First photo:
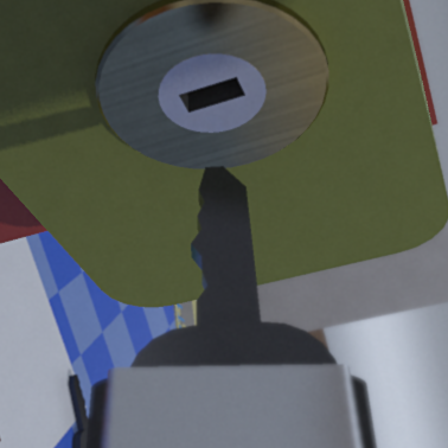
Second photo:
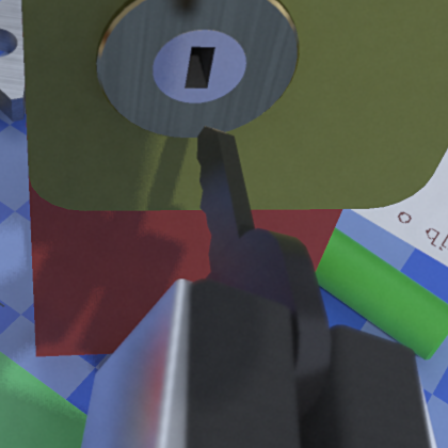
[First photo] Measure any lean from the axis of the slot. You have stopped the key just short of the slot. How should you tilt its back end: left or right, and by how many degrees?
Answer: Left, 2°
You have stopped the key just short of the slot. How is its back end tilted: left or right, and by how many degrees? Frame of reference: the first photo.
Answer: Right, 2°
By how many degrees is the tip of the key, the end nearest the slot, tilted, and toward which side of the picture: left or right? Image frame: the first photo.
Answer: 2° to the left
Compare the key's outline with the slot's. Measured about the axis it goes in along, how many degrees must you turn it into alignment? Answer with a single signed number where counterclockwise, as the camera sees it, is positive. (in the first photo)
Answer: +21 degrees
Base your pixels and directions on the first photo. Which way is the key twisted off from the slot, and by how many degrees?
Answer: Clockwise, 21°
